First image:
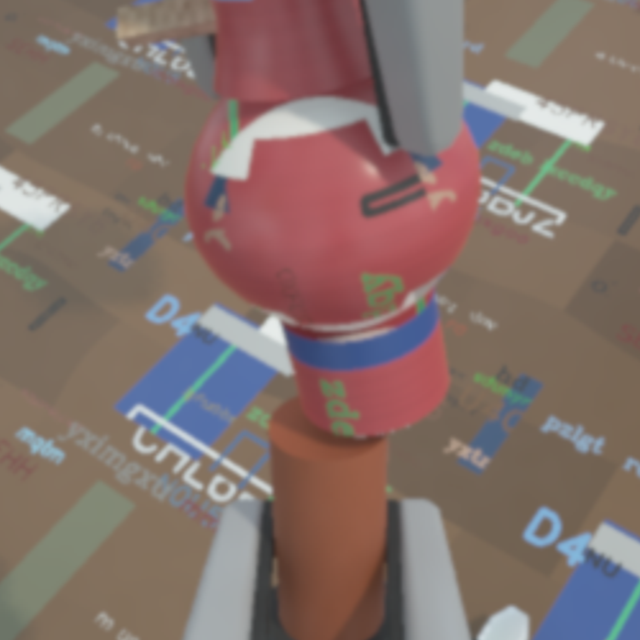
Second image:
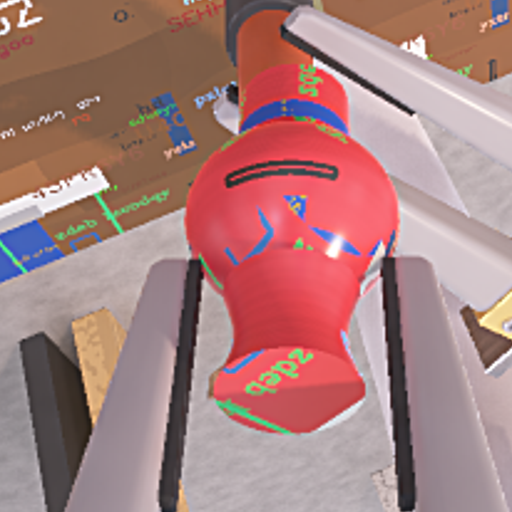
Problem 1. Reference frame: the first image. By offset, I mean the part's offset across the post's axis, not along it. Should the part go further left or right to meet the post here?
left
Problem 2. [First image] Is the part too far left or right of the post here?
right
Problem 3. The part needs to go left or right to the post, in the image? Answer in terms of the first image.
Left
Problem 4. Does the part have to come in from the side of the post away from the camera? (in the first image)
Yes
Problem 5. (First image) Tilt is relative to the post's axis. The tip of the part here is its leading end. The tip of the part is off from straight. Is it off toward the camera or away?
away
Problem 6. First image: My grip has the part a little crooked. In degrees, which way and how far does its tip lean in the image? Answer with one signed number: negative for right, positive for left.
-10°
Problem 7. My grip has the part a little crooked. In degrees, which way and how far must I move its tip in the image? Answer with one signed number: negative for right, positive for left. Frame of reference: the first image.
10°
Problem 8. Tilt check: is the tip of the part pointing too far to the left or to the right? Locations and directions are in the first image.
right
